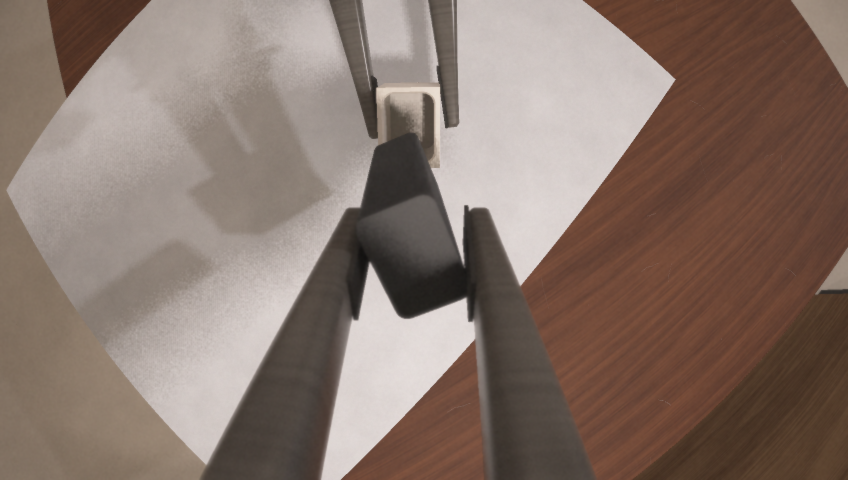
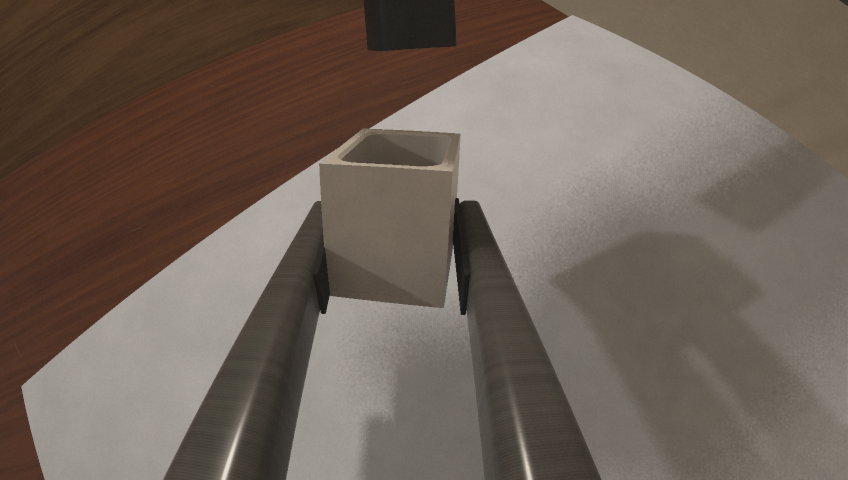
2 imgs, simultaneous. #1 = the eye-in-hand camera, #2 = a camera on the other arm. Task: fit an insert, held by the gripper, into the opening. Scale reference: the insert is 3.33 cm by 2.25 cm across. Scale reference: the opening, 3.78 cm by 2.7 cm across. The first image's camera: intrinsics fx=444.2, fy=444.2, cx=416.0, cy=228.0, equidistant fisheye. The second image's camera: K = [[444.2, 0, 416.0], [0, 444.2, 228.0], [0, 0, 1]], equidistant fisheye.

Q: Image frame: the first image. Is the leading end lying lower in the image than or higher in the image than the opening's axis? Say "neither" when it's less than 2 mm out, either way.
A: Lower
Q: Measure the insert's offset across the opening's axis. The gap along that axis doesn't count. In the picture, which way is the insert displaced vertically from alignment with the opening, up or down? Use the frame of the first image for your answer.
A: Down
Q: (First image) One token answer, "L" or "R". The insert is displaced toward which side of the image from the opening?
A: R
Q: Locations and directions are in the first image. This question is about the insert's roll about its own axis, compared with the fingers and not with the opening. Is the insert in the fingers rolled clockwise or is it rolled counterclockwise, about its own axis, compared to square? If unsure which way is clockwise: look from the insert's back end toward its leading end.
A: Counterclockwise
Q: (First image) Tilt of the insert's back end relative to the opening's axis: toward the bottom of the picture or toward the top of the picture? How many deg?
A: Up, 1 degree
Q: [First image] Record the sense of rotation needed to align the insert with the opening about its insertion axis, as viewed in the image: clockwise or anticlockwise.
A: clockwise
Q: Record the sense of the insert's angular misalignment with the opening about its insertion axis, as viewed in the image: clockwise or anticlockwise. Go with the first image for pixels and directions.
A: anticlockwise
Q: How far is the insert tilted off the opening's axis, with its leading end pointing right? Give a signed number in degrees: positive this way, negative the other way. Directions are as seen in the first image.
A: -5
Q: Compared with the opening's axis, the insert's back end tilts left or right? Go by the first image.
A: Right
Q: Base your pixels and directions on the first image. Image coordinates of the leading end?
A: (406, 170)
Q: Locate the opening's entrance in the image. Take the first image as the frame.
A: (408, 128)
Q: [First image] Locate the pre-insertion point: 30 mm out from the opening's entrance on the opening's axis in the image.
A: (404, 138)
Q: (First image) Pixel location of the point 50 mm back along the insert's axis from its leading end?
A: (409, 202)
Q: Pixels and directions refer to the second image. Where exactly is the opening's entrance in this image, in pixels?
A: (399, 145)
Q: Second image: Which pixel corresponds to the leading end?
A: (408, 47)
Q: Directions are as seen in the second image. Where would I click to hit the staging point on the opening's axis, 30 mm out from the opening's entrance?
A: (401, 42)
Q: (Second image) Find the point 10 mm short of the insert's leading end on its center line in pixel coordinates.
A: (406, 16)
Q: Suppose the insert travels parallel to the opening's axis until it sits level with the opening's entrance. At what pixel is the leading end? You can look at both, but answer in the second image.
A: (406, 134)
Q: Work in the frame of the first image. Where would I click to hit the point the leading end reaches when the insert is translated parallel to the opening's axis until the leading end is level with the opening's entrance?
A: (410, 156)
